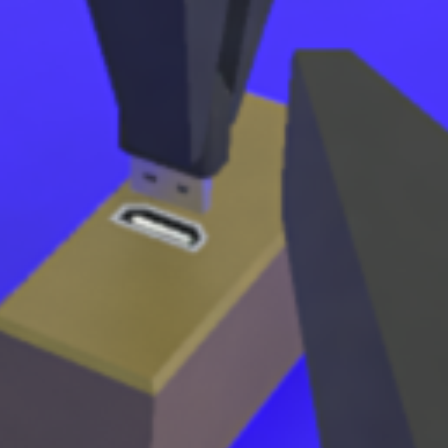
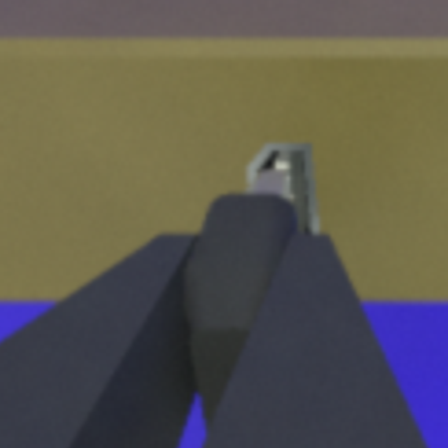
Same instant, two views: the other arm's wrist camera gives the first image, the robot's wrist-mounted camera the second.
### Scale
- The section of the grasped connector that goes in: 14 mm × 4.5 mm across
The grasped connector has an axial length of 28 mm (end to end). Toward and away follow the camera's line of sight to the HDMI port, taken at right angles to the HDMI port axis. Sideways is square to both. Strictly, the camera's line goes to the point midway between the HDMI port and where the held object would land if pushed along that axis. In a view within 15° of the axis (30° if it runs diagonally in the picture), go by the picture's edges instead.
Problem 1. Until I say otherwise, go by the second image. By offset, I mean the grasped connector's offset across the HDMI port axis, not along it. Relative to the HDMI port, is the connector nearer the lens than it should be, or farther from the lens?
Nearer

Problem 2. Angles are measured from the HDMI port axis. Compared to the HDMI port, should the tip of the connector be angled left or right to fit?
Right.

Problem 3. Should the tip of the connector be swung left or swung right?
It should be swung right.

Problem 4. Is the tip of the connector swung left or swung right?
It's swung left.
